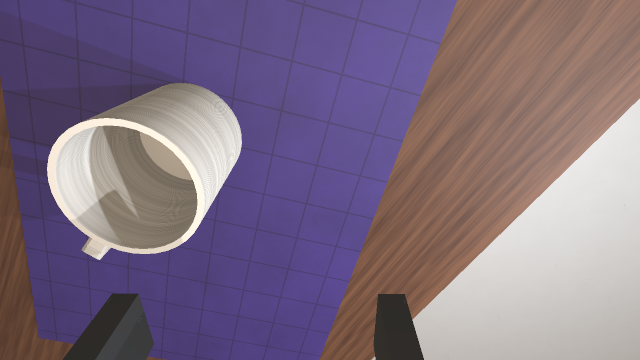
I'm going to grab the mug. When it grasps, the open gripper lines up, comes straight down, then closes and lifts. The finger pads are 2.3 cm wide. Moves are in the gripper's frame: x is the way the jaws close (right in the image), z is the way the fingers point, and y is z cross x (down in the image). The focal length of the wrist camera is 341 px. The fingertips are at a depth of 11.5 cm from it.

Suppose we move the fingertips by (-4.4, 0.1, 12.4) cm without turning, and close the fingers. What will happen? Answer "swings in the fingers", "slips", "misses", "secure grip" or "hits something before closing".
secure grip

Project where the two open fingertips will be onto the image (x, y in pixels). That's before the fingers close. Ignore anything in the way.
(169, 168) and (283, 168)

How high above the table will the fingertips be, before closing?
4.0 cm
